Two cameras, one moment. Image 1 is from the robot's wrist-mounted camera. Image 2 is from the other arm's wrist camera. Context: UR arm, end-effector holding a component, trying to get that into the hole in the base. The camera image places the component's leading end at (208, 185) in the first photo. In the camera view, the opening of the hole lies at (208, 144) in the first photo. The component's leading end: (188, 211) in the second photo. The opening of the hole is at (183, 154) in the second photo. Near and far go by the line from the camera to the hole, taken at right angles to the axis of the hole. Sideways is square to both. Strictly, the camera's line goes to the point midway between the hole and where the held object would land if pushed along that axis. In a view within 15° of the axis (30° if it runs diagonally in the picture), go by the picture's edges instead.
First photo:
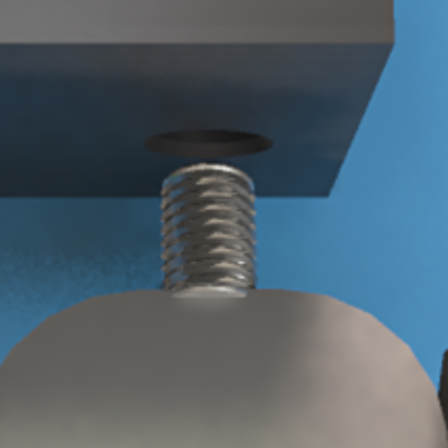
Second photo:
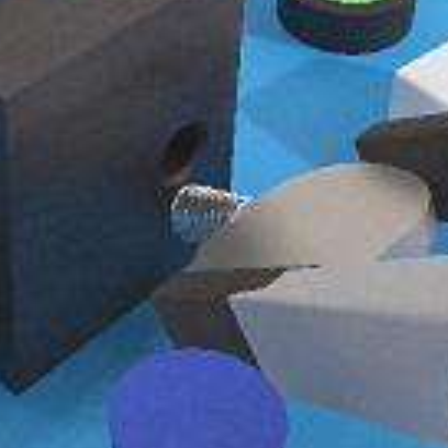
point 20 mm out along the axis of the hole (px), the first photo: (208, 354)
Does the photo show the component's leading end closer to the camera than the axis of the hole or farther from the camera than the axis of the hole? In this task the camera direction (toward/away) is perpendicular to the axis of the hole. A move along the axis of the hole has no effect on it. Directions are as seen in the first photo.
farther
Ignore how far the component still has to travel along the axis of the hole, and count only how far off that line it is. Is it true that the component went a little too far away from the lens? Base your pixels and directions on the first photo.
Yes
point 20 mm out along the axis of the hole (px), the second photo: (273, 210)
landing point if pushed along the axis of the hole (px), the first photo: (208, 168)
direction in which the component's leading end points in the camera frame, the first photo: [-0.01, -0.80, 0.60]
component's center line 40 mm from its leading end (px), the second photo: (370, 258)
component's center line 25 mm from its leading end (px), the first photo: (210, 412)
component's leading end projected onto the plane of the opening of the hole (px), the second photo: (180, 206)
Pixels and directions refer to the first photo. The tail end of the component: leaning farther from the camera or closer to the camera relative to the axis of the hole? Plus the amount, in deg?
closer, 21°
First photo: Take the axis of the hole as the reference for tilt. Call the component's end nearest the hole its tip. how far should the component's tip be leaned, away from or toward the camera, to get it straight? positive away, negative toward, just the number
-21°
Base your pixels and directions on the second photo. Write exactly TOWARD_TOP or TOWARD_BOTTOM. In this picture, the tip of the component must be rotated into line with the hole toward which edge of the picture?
TOWARD_TOP
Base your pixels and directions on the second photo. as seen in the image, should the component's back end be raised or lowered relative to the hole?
it should be lowered.
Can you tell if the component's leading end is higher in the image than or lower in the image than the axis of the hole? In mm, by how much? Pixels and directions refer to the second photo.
lower, 7.9 mm
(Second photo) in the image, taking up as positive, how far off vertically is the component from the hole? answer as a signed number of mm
-7.9 mm
